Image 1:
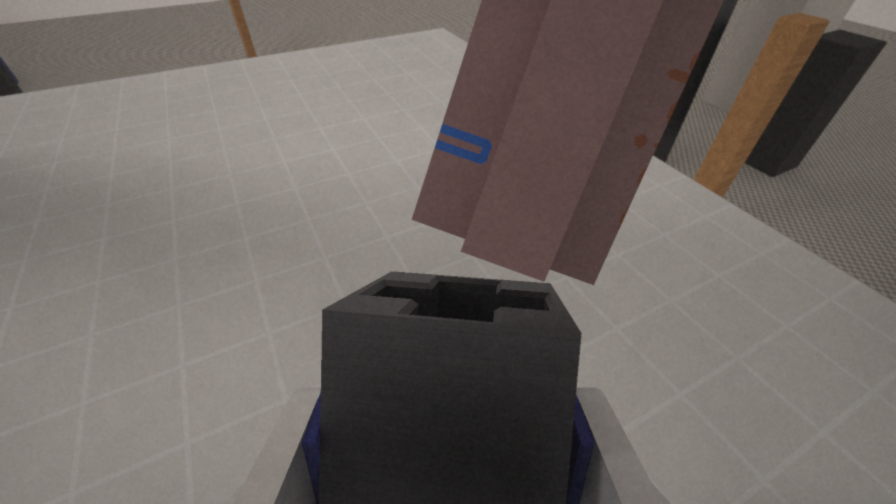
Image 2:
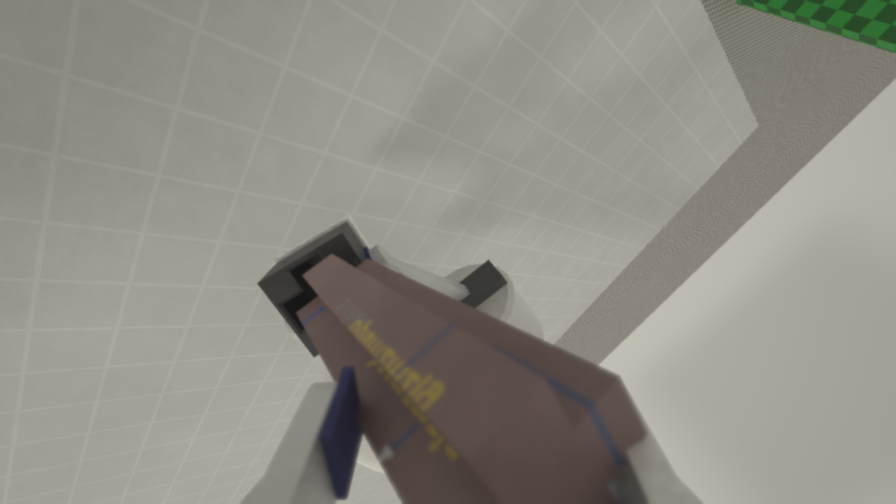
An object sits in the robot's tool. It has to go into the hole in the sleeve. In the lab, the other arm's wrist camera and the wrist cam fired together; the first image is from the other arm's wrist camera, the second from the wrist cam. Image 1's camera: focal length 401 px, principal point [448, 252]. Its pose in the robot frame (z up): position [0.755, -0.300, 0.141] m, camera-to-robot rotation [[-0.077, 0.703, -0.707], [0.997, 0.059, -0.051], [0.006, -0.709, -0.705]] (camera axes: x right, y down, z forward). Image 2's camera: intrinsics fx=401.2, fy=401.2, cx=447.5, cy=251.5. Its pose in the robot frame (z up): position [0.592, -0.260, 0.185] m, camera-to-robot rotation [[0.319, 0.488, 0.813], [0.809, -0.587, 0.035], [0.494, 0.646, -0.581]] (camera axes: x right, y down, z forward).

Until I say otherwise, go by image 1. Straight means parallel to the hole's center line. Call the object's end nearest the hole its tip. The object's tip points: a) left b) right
a
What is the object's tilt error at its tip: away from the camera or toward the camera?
The tip is off by 6.6° away from the camera.
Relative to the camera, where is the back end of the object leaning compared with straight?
Toward the camera
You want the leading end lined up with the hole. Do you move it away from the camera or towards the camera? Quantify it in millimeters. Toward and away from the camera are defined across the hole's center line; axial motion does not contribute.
1.5 mm away
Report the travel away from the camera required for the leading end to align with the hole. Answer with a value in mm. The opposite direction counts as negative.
+1.5
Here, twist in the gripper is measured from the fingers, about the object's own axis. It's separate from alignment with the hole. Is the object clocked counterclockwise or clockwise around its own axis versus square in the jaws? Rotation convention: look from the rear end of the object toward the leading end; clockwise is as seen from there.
counterclockwise
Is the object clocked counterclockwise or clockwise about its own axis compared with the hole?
counterclockwise
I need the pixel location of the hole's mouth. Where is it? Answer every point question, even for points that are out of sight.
[460, 293]
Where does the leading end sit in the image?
[501, 244]
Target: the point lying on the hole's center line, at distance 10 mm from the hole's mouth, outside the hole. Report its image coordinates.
[463, 238]
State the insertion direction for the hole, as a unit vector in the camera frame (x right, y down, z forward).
[-0.05, 0.99, 0.11]
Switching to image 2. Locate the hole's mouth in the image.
[327, 296]
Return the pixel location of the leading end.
[343, 297]
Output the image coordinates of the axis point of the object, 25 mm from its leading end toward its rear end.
[363, 316]
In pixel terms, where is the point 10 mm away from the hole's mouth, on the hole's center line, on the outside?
[324, 305]
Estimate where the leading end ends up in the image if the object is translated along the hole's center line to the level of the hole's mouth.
[344, 289]
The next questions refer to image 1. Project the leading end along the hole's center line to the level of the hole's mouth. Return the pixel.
[497, 298]
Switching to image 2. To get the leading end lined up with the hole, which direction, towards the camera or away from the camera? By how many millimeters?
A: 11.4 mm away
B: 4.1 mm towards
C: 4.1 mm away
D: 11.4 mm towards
C
